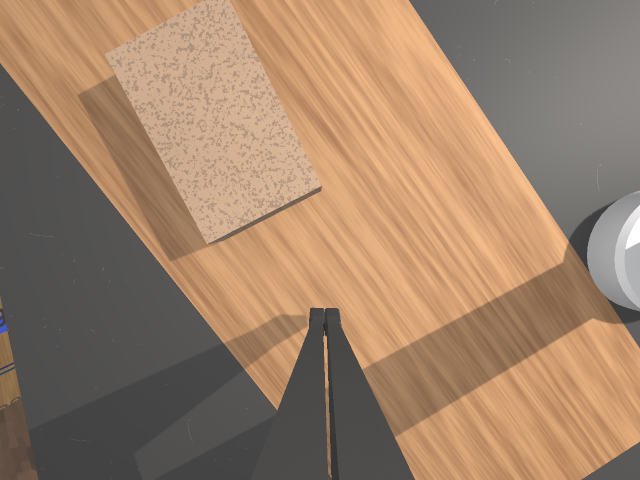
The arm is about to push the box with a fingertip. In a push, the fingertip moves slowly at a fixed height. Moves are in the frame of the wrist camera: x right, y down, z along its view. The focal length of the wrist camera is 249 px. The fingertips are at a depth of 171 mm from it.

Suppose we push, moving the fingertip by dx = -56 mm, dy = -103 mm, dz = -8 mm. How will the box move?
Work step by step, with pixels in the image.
The push goes from (324, 314) to (239, 160).
In the image, it goes mostly up.
The center of mass is at (223, 129).
The push's line passes through the center of mass.
Pushing up, through the center of mass, slides it with almost no turn.
Answer: It slides along with almost no turn.

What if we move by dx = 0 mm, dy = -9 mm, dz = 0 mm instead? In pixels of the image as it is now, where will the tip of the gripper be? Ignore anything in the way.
(324, 300)

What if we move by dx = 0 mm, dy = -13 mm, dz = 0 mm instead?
(324, 295)
